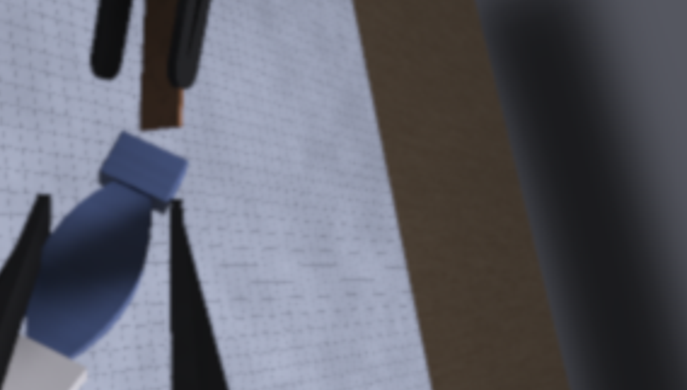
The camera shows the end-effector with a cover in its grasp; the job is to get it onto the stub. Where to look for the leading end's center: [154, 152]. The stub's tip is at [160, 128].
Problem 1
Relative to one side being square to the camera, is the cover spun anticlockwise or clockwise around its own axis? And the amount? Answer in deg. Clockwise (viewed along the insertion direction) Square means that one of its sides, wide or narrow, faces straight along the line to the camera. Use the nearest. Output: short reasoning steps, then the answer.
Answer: Across its leading end, its midline runs from [121, 137] to [187, 167]
Square to the camera, that would run from [121, 134] to [186, 169]
So it's rolled about 9° anticlockwise
So: anticlockwise, 9°
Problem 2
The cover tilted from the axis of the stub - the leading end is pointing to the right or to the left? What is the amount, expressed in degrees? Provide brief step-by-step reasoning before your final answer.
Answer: Leading end at [154, 152]
50 mm back along its center line: [58, 328]
If it were straight, that would be at [146, 356]
The difference has a component of 86.0 px to the left
At about 4.31 px/mm, that's 86.0 / 4.31 = 20.0 mm
Its tail end leans asin(20.0 / 50) = 24° that way, so its leading end points to the right
So: right, 24°
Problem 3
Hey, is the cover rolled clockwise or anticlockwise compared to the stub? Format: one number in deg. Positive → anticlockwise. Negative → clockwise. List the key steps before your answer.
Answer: Across its leading end, its midline runs from [121, 137] to [187, 167]
Matched to the stub, that would run from [125, 147] to [184, 156]
So it's rolled about 31° clockwise
So: -31
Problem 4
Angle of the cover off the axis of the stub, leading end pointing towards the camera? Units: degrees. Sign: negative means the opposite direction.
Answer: -16
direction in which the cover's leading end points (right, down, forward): [0.43, -0.80, 0.41]
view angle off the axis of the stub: 76°
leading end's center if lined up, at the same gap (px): [159, 155]
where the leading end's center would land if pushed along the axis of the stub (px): [155, 124]
